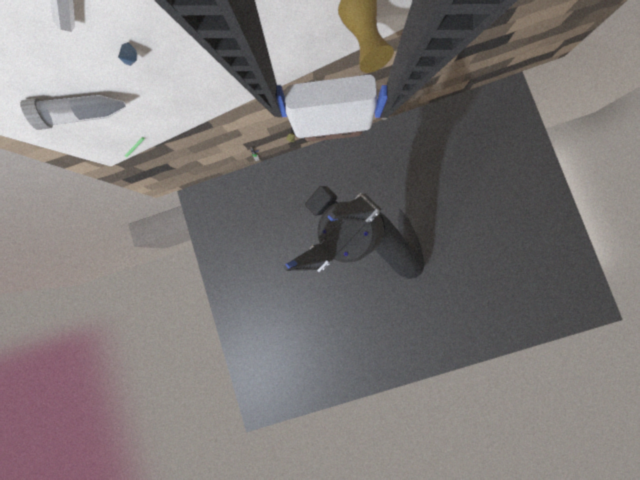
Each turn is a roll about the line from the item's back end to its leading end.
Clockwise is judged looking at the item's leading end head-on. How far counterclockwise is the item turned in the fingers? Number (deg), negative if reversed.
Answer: -6
